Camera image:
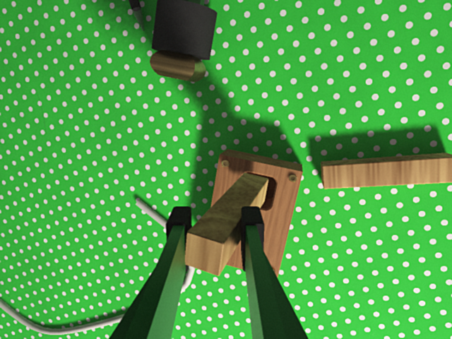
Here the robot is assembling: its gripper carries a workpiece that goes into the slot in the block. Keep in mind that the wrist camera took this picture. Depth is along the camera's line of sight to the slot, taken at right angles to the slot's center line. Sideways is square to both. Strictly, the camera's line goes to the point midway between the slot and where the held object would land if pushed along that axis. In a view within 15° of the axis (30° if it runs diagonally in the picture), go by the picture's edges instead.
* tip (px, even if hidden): (254, 187)
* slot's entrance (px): (256, 191)
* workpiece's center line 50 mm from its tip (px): (228, 220)
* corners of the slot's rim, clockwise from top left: (243, 171), (277, 178), (270, 210), (237, 202)
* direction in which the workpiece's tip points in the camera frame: [0.34, -0.29, 0.89]
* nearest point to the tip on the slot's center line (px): (254, 196)
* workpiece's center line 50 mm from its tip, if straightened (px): (241, 212)
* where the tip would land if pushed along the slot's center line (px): (256, 182)
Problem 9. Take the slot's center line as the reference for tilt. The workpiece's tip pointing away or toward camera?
toward
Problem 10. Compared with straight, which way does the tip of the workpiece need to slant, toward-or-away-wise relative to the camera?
Away from the camera
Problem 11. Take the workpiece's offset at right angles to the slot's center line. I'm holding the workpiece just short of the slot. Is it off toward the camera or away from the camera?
It's off toward the camera.
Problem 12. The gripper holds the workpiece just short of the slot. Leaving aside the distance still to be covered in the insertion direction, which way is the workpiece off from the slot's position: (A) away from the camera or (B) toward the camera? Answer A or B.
B
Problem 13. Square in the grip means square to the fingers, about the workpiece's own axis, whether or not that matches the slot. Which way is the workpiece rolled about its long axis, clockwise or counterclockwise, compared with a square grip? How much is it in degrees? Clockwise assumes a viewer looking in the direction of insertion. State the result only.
clockwise, 7°
